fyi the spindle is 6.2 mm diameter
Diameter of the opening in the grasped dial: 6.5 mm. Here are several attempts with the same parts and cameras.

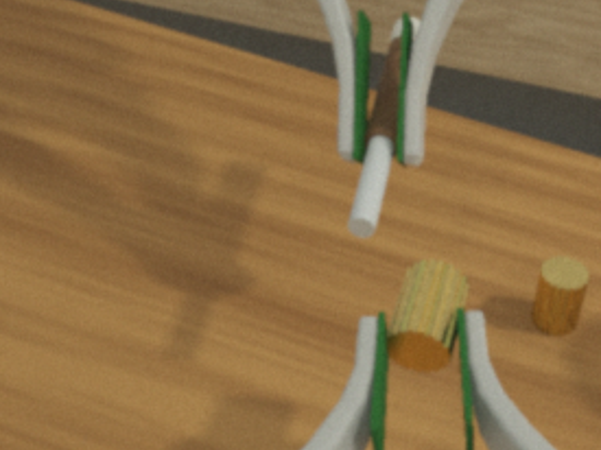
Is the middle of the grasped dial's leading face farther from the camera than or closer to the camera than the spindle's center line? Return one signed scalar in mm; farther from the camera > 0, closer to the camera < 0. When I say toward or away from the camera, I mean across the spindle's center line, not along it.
1
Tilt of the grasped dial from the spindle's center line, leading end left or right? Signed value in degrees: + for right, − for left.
6
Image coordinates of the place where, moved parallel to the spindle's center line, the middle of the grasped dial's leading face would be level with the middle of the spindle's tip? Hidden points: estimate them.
(442, 248)

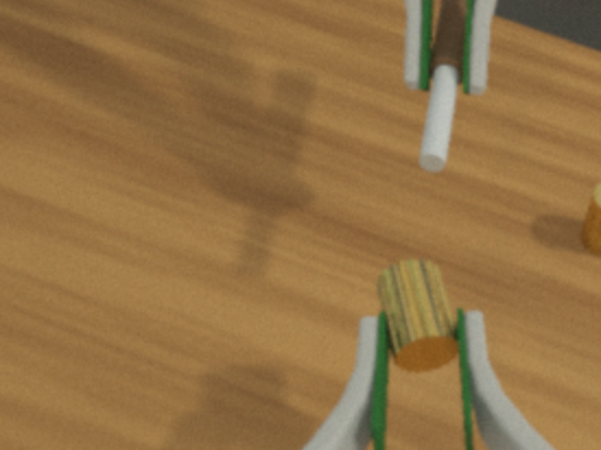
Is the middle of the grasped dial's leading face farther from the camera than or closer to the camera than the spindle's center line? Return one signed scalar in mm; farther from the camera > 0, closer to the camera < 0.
5
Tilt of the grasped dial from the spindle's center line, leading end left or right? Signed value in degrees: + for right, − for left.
-19
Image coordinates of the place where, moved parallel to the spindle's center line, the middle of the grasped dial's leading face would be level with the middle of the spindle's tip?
(425, 176)

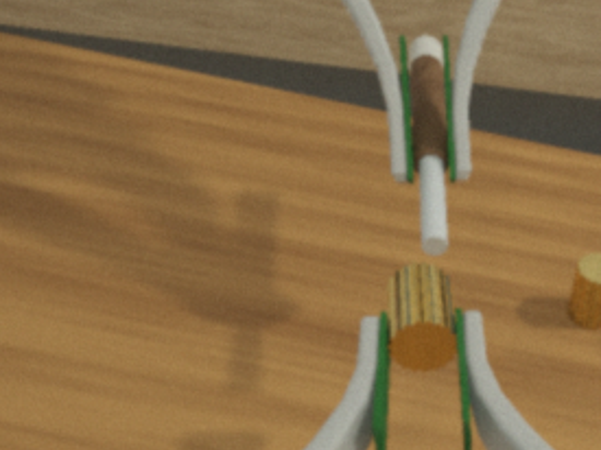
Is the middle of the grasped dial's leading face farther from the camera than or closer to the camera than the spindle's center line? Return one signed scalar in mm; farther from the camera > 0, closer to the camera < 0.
0
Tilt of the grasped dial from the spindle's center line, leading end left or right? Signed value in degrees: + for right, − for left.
-1
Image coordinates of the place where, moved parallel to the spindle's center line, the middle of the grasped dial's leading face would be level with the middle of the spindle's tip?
(418, 247)

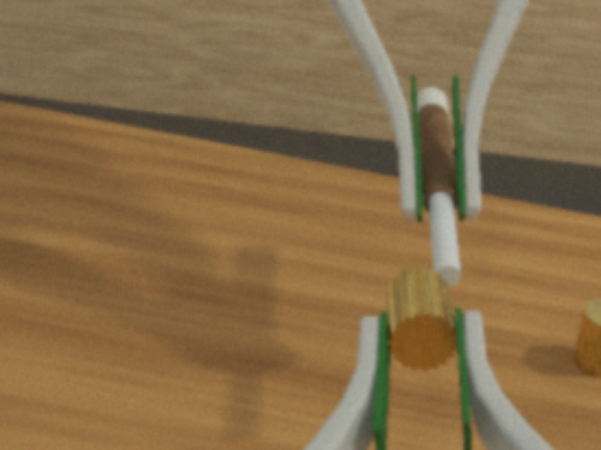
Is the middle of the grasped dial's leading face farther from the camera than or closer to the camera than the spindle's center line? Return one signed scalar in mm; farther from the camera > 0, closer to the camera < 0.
1
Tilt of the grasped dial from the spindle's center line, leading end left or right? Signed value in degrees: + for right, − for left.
-2
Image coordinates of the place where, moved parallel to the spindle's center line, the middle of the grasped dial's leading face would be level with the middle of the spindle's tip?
(417, 280)

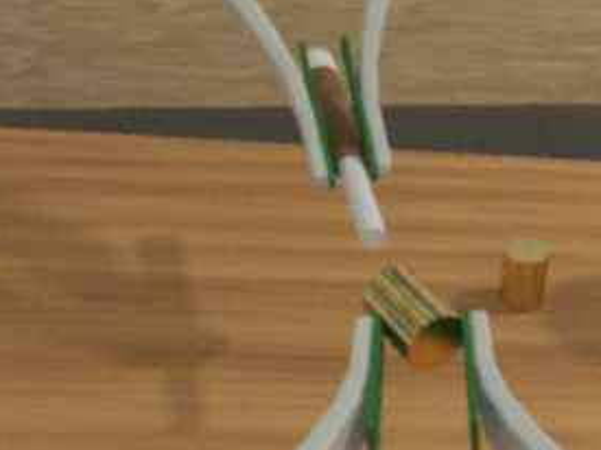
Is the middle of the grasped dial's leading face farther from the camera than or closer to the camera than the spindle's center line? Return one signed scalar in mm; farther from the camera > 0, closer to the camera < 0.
2
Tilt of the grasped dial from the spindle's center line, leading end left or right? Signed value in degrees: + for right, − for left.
-18
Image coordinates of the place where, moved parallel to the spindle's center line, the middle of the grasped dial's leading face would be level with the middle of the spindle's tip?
(374, 245)

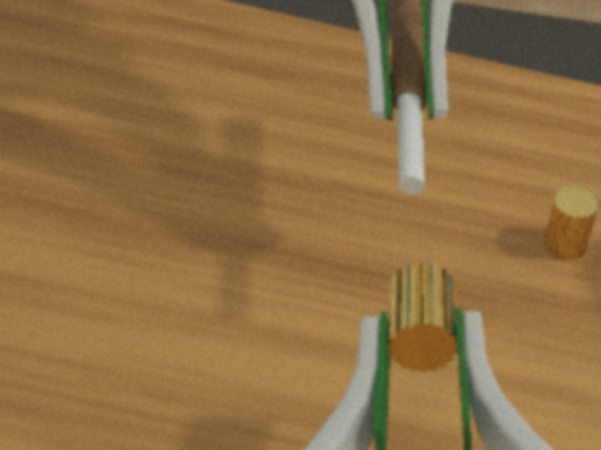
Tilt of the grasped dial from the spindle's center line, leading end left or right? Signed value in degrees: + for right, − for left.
1
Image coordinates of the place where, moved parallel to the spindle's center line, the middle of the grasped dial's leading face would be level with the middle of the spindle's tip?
(419, 185)

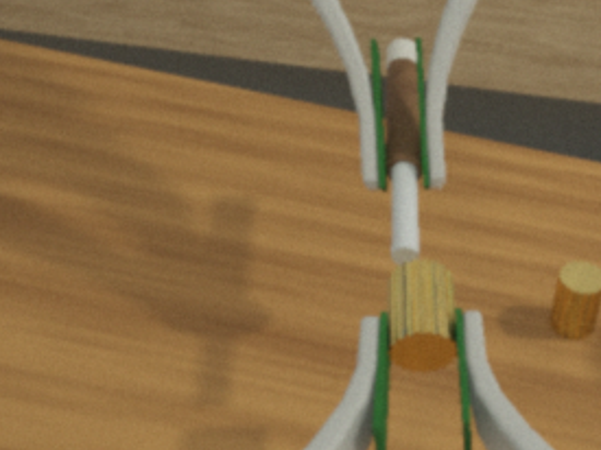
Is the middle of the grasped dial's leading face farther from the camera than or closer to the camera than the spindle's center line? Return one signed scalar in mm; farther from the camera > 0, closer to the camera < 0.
0
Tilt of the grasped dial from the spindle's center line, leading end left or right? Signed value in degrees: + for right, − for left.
0
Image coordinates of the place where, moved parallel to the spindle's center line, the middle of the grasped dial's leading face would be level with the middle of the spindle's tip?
(420, 258)

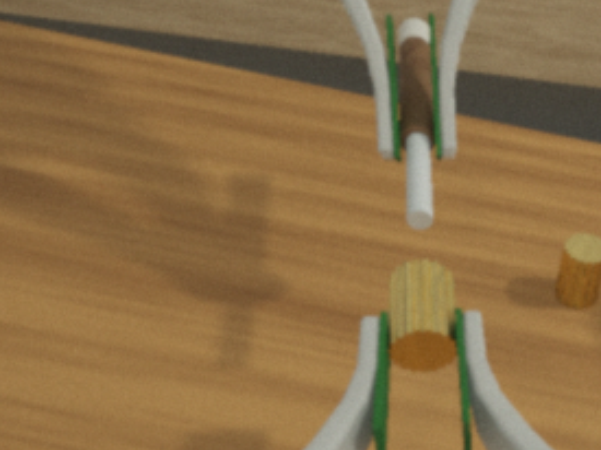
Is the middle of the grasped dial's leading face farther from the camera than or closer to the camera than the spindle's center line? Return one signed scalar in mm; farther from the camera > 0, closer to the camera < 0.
0
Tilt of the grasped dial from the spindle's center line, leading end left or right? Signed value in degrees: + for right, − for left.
0
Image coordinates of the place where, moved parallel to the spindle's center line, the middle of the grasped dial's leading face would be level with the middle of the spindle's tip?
(419, 220)
